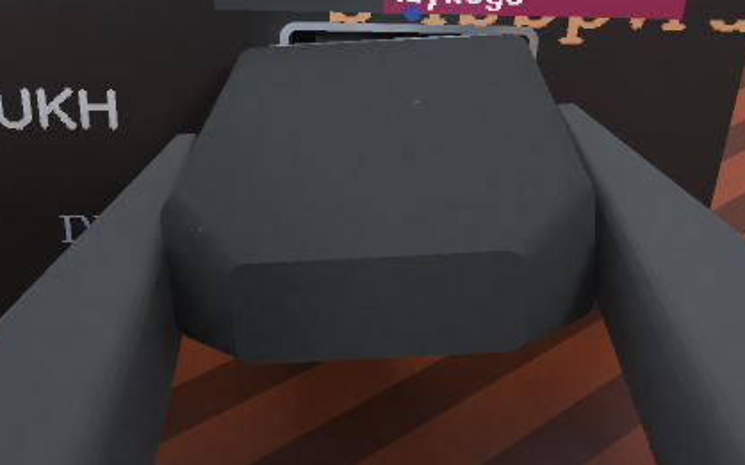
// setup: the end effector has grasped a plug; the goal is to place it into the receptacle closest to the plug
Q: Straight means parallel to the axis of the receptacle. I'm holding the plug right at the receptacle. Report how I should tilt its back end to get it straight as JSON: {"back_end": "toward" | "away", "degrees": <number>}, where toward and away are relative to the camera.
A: {"back_end": "away", "degrees": 9.0}

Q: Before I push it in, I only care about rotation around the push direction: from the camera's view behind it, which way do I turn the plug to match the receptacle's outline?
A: Clockwise

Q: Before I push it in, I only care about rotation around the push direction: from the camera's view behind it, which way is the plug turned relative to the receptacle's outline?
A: Counterclockwise

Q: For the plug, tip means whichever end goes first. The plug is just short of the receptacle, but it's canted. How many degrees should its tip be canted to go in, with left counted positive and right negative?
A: +2.4°

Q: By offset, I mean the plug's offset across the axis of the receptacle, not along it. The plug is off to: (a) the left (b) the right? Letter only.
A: a

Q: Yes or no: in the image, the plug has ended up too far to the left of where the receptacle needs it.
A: Yes

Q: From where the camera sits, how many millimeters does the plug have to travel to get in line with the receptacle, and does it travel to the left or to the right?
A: 3 mm, to the right
